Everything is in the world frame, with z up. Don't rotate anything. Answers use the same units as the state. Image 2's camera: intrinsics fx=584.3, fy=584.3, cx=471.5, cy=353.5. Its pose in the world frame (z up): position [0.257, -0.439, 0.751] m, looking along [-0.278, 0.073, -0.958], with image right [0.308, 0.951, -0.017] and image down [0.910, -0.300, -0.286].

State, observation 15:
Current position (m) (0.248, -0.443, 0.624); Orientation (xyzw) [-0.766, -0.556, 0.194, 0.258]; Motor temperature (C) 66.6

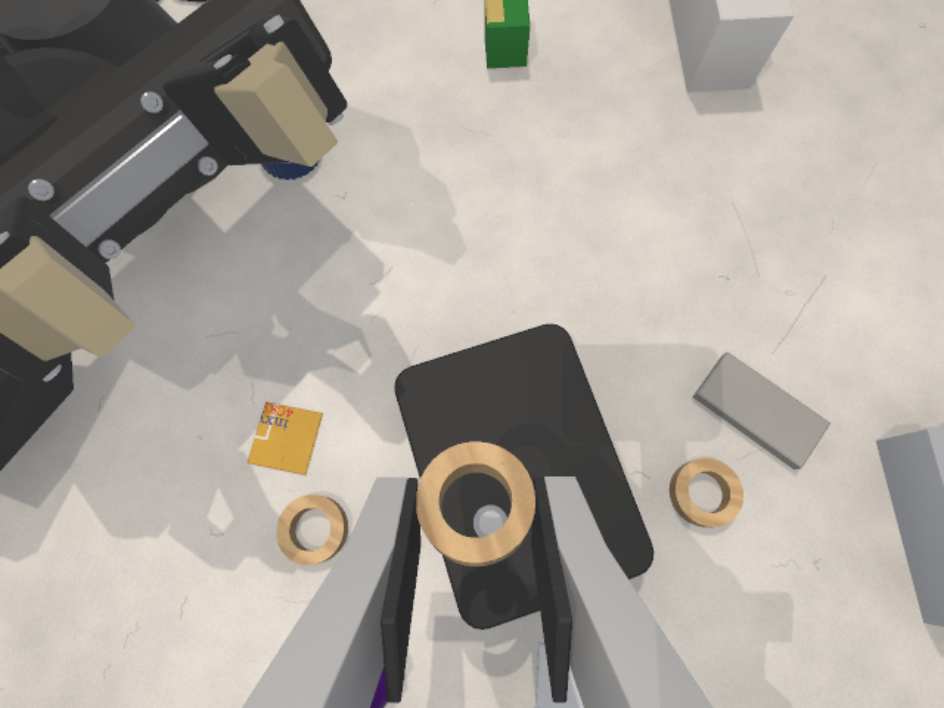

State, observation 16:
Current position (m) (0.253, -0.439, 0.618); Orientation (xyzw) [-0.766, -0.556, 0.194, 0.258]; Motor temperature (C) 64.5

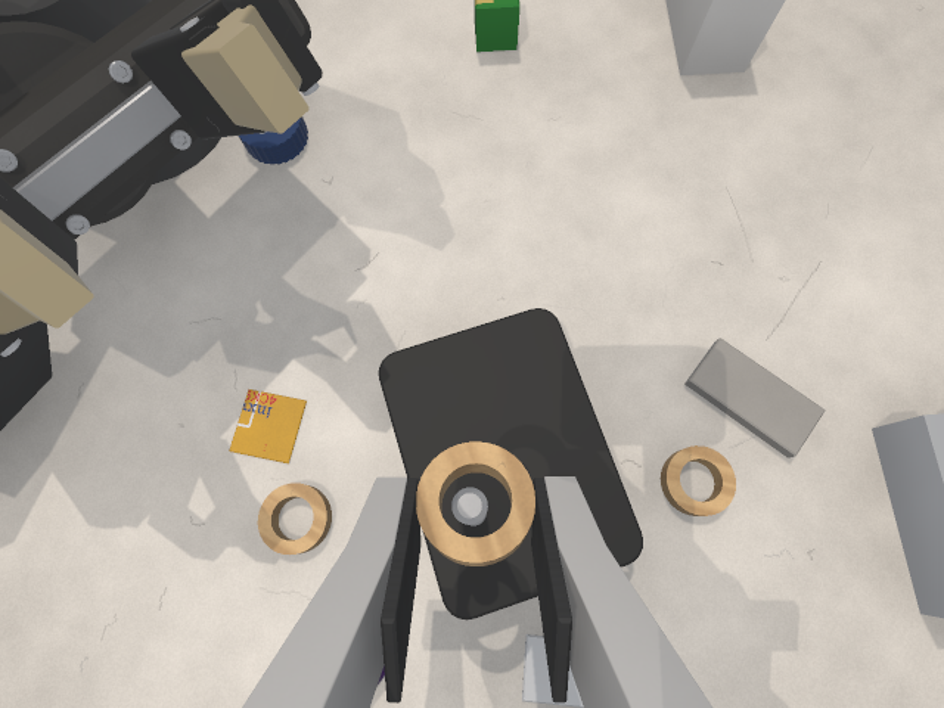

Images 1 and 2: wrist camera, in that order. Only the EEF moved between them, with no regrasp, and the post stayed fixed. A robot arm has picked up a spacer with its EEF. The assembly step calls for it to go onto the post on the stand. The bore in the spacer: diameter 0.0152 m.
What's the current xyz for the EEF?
(0.253, -0.439, 0.618)

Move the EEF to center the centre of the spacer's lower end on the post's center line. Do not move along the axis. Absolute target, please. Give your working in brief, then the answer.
Now at (0.253, -0.439, 0.618)
Move by (-0.001, -0.001, 0.000)
x: 0.253 - 0.001 = 0.252
y: -0.439 - 0.001 = -0.440
z: 0.618 + 0.000 = 0.618
So: (0.252, -0.440, 0.618)

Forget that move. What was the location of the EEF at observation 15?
(0.248, -0.443, 0.624)
